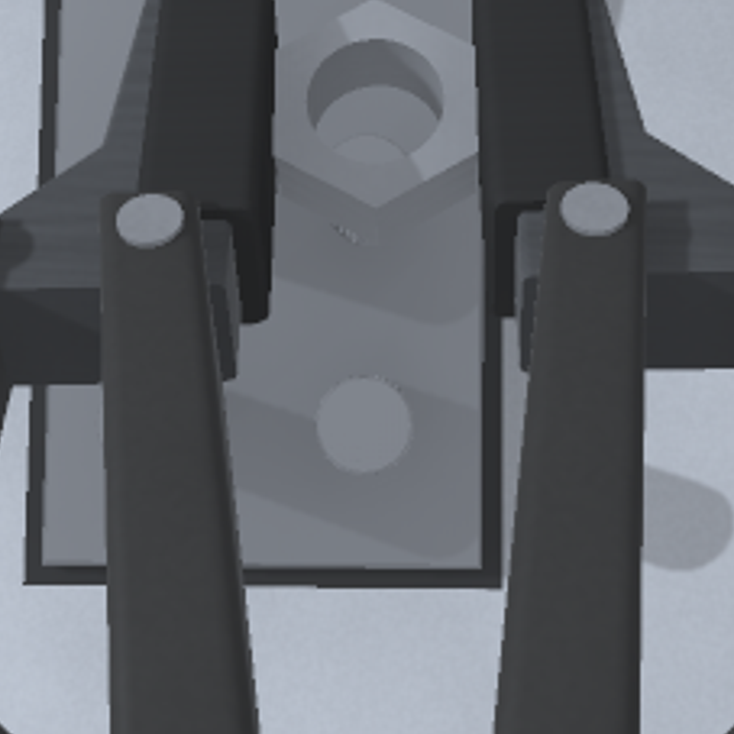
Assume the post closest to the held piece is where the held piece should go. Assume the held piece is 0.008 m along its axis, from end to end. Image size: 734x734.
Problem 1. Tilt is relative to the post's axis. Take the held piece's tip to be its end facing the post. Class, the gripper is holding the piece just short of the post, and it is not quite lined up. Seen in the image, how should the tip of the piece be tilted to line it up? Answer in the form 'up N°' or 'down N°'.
up 18°
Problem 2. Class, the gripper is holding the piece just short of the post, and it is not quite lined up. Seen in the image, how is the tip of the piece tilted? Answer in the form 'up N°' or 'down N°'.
down 18°
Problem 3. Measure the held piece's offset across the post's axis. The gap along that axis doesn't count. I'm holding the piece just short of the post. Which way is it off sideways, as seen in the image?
Right.
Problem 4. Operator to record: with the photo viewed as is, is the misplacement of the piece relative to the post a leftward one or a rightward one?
Rightward
